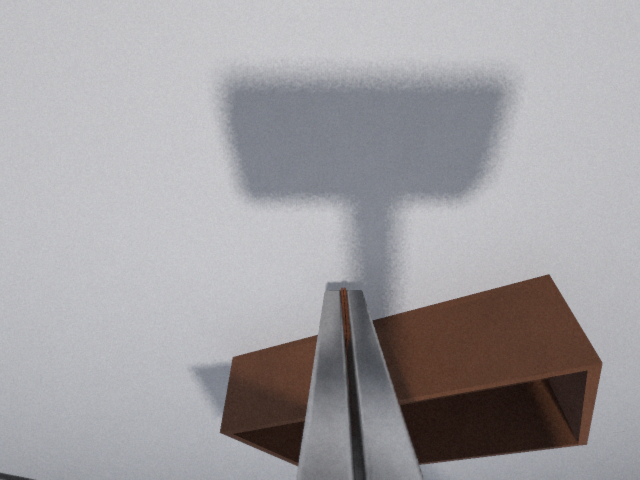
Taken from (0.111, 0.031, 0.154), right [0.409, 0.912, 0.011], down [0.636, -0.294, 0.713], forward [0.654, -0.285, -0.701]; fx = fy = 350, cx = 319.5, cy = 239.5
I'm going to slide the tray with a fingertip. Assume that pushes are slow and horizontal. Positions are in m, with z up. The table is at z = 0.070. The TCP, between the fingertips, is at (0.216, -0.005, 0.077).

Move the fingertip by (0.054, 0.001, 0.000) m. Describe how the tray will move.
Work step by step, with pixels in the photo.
The push goes from (342, 299) to (385, 358).
In the photo, it goes mostly down.
The center of mass is at (405, 388). Projected to the push's height, it's at (404, 380).
The push's line passes through the center of mass.
Pushing down, through the center of mass, slides it with almost no turn.
Answer: It slides along with almost no turn.

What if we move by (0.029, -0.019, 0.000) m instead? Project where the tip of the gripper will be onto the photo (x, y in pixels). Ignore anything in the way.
(326, 344)

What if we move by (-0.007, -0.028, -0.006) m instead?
(271, 294)
